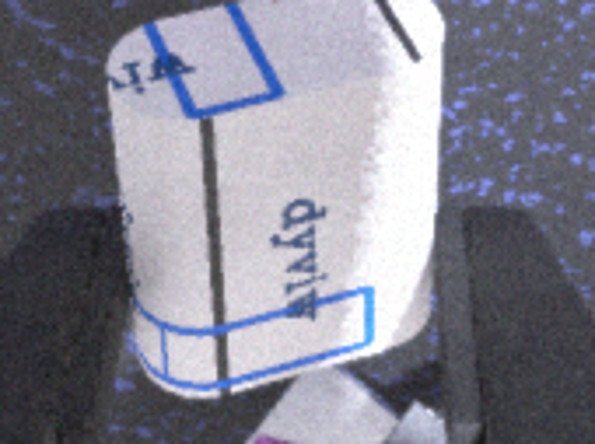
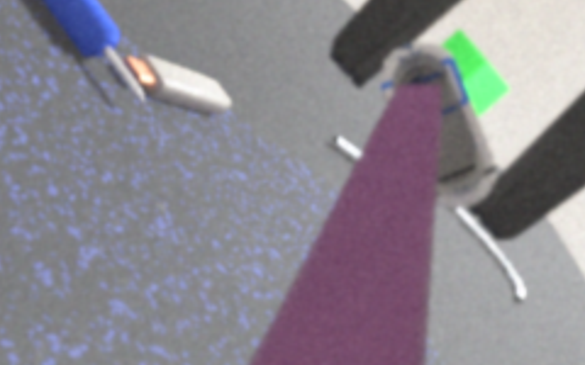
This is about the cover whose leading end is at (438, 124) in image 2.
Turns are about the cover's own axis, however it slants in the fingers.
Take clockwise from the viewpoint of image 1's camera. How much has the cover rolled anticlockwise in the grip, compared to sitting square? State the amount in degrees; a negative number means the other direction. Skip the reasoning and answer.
+21
